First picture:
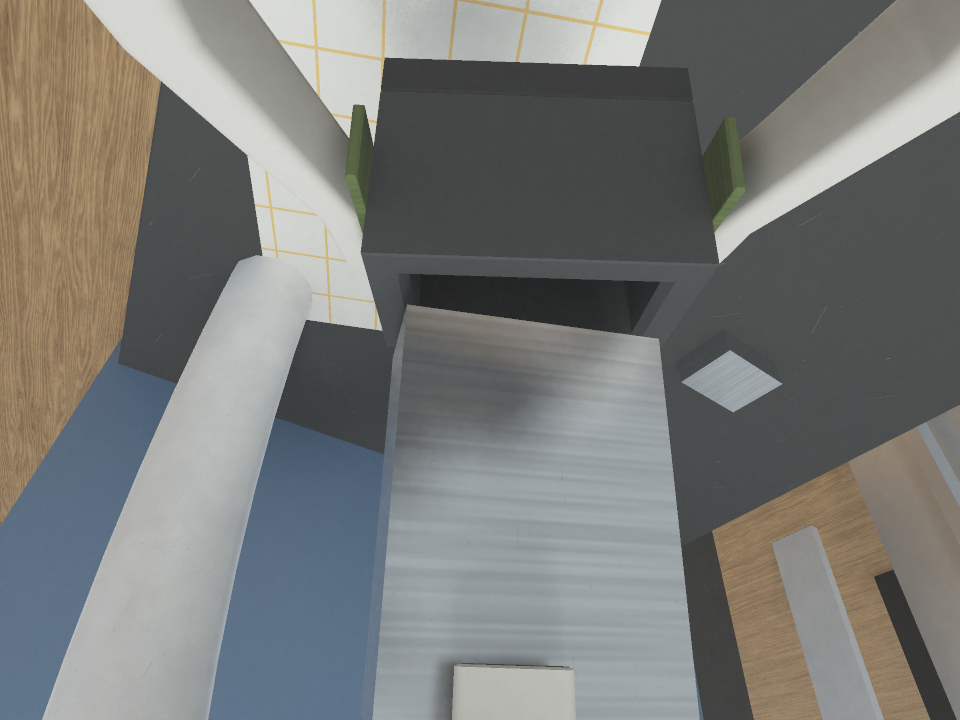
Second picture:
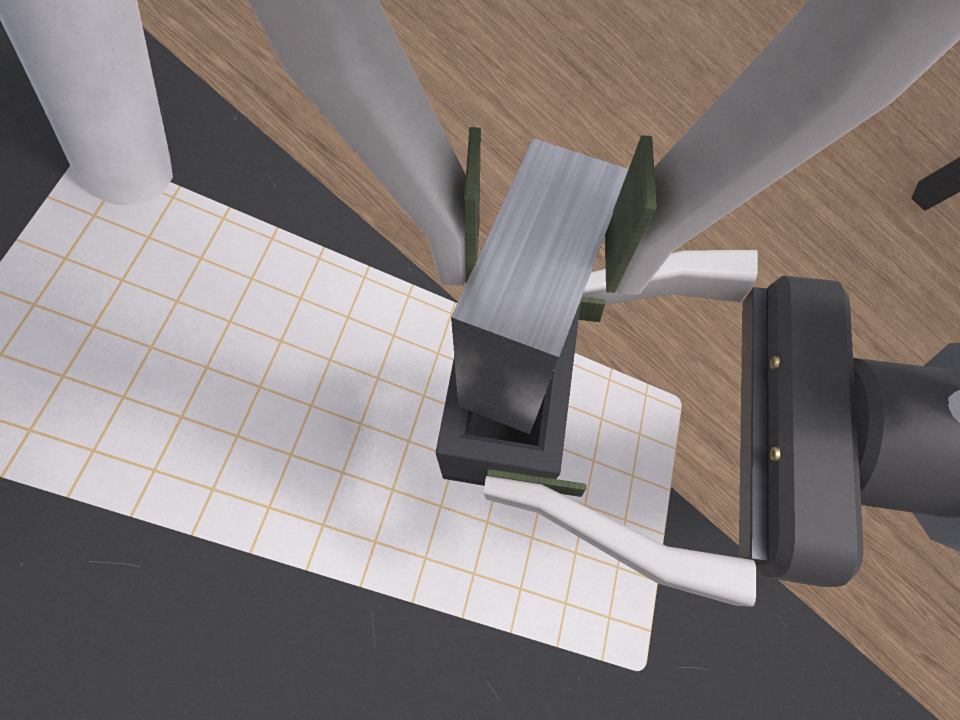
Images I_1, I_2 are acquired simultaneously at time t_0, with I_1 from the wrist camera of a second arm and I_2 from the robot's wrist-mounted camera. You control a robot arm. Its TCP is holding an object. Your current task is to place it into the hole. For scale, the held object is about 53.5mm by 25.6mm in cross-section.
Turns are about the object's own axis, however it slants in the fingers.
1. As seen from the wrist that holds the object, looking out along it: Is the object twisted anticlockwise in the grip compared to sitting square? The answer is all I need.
no

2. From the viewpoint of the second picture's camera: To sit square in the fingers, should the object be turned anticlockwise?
yes

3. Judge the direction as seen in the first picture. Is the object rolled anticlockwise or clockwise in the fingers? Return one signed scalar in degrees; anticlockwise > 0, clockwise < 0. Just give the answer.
-19

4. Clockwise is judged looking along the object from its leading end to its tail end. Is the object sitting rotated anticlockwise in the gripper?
yes
